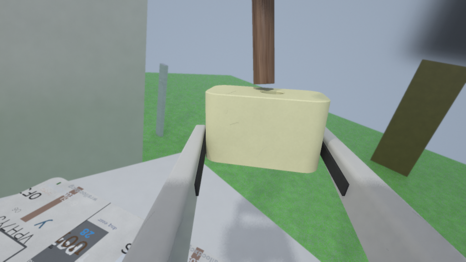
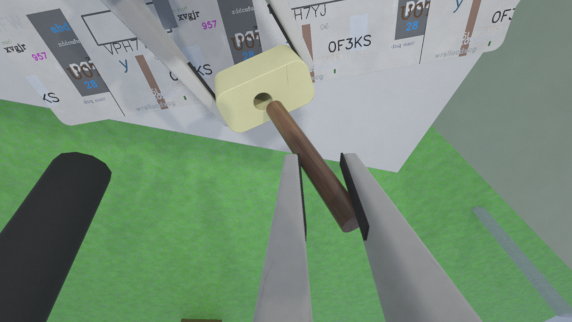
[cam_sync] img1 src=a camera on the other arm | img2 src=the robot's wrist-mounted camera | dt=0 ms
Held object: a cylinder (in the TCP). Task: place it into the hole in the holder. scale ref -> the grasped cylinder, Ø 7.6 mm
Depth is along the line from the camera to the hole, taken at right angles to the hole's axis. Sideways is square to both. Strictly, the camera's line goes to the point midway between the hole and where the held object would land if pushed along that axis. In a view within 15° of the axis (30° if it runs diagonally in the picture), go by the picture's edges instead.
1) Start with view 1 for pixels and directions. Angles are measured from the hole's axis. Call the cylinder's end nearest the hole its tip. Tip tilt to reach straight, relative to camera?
9° away from the camera.

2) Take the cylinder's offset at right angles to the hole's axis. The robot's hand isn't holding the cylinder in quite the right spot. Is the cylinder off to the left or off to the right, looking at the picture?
It's off to the left.

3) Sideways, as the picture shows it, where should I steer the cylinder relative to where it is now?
Further right

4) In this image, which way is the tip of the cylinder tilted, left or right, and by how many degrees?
Right, 6 degrees

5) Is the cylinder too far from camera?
Yes
